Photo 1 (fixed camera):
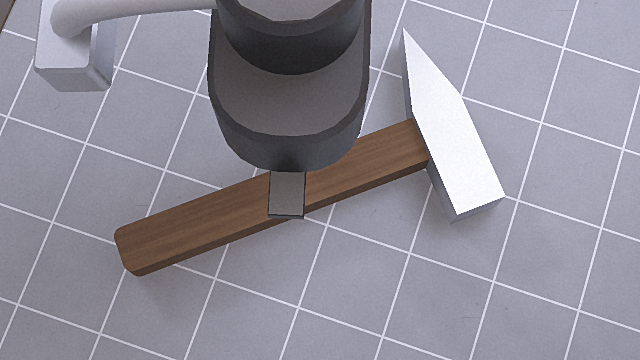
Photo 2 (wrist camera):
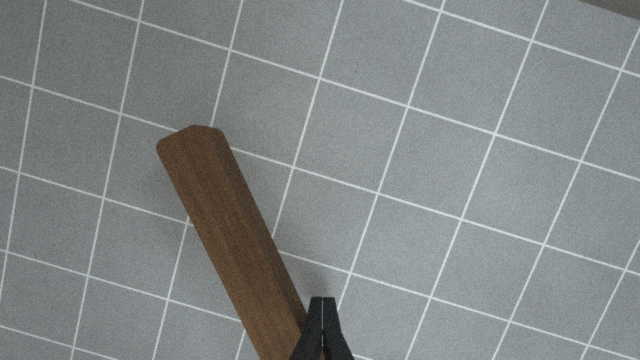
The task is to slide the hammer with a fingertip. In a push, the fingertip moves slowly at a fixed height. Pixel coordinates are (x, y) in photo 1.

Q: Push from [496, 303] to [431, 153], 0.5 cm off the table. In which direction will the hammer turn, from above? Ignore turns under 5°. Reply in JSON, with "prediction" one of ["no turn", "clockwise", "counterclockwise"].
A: {"prediction": "no turn"}
